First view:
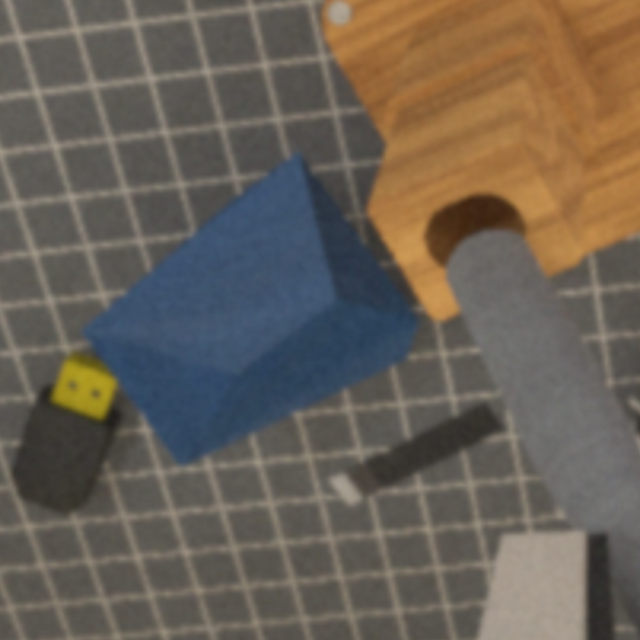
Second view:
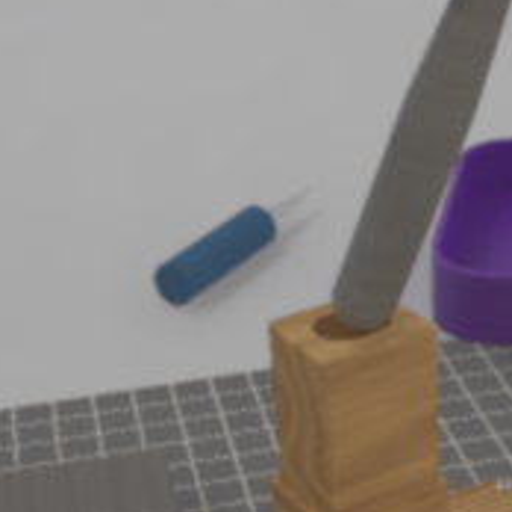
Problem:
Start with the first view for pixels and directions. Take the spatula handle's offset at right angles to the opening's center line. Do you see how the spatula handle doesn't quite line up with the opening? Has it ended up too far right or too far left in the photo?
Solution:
It's ended up too far right.
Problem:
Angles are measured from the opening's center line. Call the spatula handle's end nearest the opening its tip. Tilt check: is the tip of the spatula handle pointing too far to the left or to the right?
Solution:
left
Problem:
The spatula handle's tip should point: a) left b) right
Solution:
b
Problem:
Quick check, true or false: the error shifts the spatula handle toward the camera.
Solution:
False
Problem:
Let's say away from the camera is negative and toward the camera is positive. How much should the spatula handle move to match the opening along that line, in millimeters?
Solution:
+1.5 mm
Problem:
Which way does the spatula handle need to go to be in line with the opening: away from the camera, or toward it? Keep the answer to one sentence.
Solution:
It needs to go toward the camera.
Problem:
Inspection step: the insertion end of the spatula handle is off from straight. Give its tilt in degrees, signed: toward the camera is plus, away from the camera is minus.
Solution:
3°
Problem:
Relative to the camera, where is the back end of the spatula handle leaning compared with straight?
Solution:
Away from the camera
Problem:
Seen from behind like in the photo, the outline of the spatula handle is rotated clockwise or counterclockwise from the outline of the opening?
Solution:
clockwise
